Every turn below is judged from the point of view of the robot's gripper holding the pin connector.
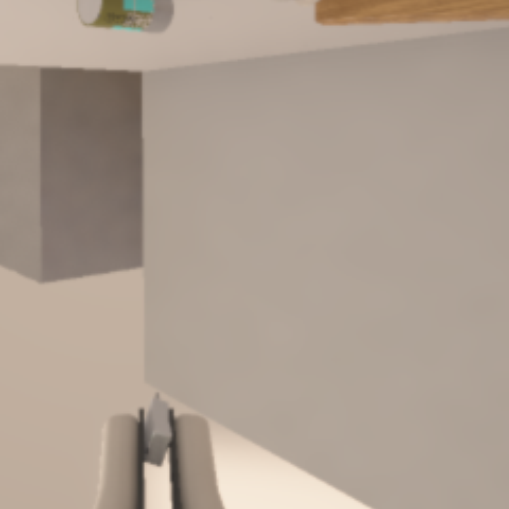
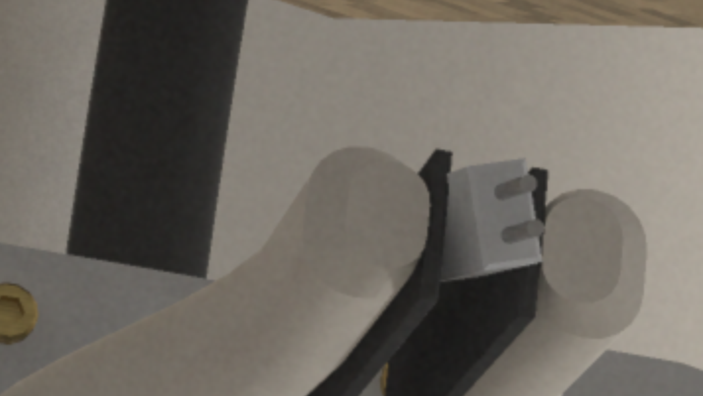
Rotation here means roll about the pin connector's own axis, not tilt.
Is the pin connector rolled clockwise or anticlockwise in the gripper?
Clockwise
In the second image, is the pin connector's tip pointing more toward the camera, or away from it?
Toward
